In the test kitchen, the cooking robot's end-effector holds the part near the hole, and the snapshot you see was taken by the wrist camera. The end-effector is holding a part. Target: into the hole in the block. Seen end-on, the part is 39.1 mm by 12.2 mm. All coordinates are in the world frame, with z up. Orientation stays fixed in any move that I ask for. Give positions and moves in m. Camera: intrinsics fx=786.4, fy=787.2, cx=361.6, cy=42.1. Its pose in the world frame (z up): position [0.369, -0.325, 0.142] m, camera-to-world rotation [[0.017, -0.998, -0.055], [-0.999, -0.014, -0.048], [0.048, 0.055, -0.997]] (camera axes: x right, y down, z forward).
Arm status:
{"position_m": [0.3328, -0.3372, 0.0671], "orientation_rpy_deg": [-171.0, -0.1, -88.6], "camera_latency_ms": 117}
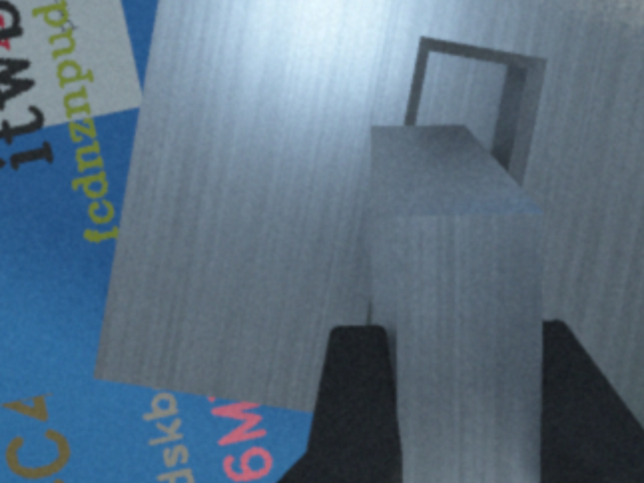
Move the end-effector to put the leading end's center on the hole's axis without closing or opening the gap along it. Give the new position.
[0.3392, -0.3439, 0.0671]
